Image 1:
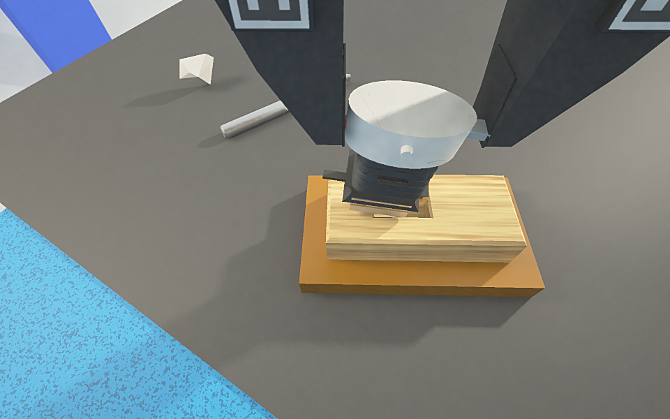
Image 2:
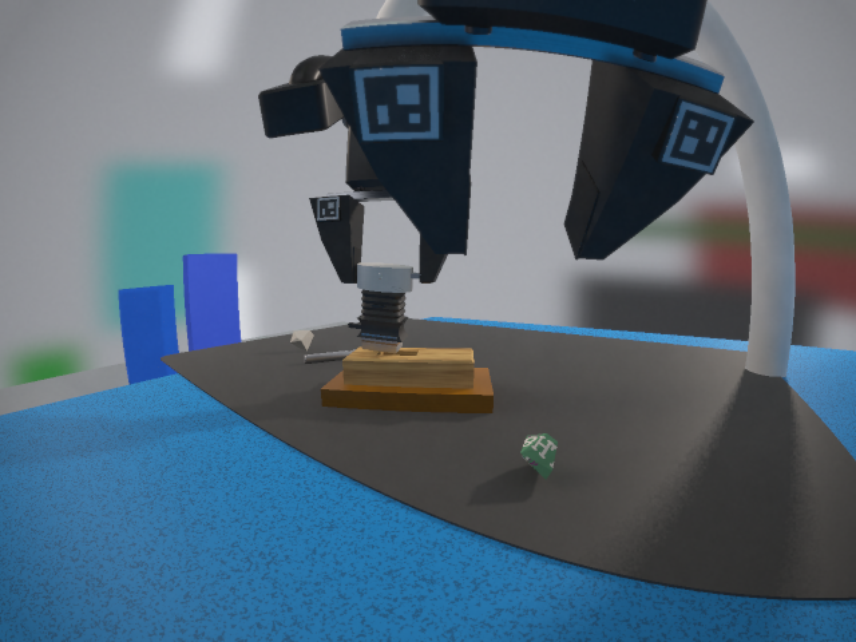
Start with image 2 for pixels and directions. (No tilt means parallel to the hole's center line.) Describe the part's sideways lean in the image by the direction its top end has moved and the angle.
Right, 3°
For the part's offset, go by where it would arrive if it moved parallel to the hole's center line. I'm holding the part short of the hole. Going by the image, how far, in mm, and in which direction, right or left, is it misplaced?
11.2 mm, left
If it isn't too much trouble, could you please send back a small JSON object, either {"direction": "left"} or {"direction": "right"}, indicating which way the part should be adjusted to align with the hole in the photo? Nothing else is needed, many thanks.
{"direction": "right"}
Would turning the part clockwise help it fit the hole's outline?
No.
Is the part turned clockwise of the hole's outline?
Yes.
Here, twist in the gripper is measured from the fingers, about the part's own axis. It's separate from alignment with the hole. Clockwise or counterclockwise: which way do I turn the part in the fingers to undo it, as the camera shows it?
counterclockwise
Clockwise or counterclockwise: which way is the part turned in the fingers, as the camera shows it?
clockwise
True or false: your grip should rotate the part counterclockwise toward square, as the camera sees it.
True
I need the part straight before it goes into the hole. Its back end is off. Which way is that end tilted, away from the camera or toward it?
Toward the camera.
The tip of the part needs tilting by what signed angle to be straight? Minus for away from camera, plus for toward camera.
+8°
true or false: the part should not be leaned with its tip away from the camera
true
